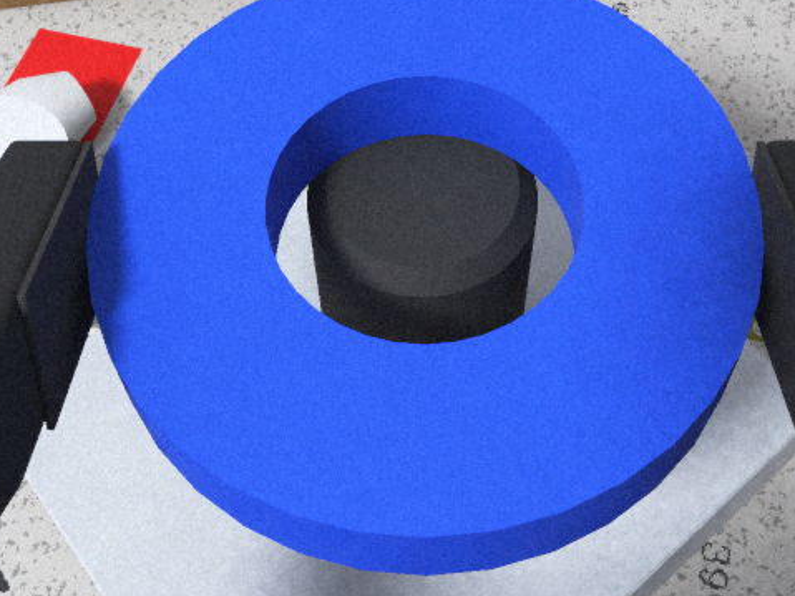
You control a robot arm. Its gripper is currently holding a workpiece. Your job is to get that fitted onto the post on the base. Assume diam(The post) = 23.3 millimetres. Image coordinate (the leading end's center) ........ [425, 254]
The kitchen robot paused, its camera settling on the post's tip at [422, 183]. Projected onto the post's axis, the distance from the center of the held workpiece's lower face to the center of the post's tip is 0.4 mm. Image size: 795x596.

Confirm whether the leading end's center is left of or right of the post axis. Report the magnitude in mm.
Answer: 0 mm

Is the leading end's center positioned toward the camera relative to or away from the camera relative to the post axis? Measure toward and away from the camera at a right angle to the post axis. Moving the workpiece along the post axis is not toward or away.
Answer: toward

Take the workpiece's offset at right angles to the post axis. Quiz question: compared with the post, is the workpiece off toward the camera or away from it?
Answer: Toward it

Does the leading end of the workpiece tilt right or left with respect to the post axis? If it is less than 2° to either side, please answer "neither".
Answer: neither

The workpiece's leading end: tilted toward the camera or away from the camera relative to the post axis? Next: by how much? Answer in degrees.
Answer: 0°

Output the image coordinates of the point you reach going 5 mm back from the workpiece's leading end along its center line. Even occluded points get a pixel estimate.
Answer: [424, 225]

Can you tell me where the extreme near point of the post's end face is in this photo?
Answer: [422, 267]

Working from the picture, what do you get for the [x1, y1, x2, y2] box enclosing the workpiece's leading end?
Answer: [112, 22, 741, 575]

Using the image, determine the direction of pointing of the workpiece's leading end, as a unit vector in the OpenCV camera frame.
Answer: [0.01, 0.62, 0.78]

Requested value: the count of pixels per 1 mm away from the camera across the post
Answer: 8.3

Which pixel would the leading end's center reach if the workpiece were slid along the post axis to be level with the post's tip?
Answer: [425, 256]
